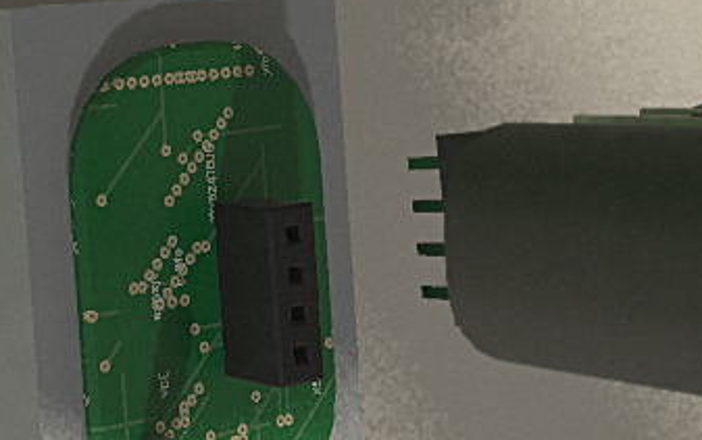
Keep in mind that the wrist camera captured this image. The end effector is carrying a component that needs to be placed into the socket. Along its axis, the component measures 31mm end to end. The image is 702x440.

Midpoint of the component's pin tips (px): (420, 227)
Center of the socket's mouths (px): (298, 295)
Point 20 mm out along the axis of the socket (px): (472, 322)
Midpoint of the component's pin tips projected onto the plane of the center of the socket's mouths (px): (328, 218)
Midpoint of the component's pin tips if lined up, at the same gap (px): (389, 309)

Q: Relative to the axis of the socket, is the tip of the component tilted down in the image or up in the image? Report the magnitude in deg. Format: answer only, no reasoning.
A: 3° down

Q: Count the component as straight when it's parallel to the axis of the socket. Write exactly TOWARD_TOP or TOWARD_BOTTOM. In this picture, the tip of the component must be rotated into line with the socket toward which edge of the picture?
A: TOWARD_TOP

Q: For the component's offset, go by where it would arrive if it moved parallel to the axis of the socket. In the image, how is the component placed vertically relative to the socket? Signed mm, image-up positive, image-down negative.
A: +6.9 mm

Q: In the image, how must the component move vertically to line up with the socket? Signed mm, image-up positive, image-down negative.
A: -6.9 mm

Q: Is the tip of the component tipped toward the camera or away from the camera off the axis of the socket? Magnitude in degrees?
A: 12° away

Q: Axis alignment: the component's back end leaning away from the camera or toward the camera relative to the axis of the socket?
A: Toward

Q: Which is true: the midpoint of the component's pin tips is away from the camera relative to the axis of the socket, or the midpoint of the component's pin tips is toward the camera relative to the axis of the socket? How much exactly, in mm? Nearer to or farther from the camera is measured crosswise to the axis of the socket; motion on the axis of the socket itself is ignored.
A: 2.4 mm away

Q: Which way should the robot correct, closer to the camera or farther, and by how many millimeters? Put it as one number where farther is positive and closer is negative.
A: -2.4 mm
